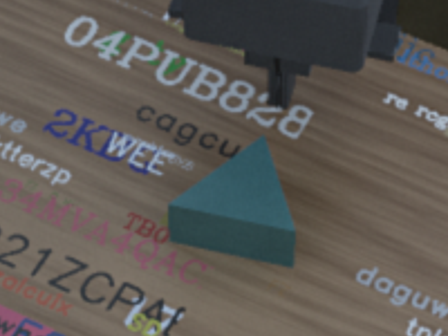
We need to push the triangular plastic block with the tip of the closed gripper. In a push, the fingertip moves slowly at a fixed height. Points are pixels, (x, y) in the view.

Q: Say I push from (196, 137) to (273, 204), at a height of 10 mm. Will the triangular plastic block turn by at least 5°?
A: Yes.
